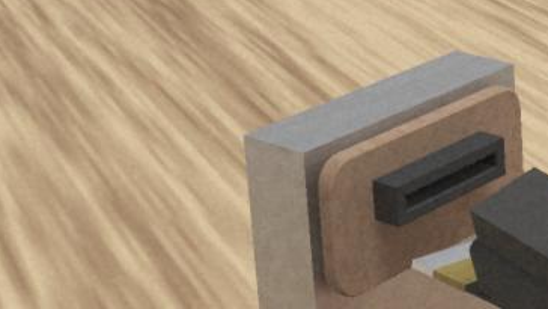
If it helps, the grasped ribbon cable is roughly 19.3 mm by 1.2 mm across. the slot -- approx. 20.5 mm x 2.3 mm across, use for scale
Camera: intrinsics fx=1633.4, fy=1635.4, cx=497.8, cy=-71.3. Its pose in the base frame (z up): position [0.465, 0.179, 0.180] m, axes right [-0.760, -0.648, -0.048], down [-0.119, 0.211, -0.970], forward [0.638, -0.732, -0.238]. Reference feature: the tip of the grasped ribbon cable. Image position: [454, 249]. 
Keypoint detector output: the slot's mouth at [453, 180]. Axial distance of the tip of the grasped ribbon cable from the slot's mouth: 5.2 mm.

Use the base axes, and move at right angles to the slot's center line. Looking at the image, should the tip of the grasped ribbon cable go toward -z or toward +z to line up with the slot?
+z
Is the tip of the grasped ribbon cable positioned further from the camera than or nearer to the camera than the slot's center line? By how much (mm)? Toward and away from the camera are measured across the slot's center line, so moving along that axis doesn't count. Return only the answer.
nearer, 1 mm
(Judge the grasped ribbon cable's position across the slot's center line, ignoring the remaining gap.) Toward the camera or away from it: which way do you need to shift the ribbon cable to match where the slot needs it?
Away
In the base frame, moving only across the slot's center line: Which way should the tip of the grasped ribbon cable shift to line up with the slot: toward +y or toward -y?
-y
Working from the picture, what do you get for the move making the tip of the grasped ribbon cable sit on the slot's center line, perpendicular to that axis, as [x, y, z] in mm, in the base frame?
[0.0, -6.1, 7.7]
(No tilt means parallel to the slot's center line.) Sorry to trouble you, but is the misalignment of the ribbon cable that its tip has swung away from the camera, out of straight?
No
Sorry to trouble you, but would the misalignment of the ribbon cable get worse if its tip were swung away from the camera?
No
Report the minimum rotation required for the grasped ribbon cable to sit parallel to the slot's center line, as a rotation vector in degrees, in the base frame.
[0, 7, -1]
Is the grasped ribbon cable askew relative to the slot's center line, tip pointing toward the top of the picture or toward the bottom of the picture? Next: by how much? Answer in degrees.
up, 5 degrees
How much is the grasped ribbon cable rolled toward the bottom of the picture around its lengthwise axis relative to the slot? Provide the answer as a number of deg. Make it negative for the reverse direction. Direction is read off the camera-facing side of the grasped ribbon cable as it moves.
-10
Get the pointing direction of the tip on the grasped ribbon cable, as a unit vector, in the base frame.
[0.99, 0.02, 0.12]
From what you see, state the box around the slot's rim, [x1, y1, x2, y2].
[406, 153, 496, 210]
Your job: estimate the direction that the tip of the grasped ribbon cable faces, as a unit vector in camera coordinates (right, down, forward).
[-0.77, -0.23, 0.59]
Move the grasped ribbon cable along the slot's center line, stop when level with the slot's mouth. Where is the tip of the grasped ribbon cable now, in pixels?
[429, 241]
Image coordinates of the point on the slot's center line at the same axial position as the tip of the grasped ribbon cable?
[478, 188]
